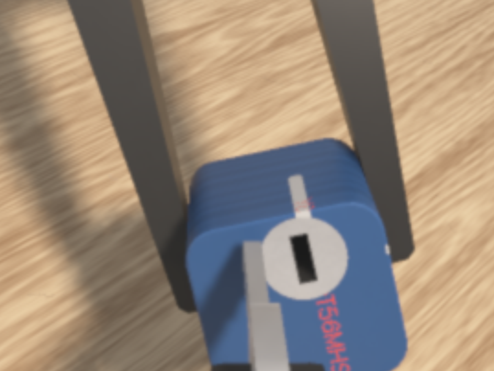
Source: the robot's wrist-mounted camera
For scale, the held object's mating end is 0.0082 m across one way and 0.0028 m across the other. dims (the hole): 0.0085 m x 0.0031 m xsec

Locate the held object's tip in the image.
(251, 256)

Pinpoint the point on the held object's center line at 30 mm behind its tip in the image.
(263, 368)

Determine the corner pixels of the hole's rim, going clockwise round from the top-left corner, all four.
(288, 236), (307, 232), (318, 280), (299, 284)

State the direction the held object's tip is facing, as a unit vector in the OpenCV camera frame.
[0.01, -0.21, 0.98]

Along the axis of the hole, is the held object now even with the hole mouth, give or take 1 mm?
Yes

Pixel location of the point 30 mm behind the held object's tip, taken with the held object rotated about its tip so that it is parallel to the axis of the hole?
(261, 359)

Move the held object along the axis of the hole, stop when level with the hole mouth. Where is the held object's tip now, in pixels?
(251, 255)

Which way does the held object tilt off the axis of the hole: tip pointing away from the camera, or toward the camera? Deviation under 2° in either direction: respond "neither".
Toward

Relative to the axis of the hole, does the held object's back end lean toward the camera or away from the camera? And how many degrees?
Away, 2°

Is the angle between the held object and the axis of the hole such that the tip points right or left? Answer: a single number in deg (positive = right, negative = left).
0

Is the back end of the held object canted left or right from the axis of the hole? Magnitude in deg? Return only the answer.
0°

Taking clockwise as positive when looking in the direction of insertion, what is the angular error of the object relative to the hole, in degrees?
12°

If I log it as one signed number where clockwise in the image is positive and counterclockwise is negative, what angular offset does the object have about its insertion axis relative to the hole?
12°

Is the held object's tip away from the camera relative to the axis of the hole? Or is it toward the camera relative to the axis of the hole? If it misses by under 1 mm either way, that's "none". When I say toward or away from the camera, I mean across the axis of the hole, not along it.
Toward
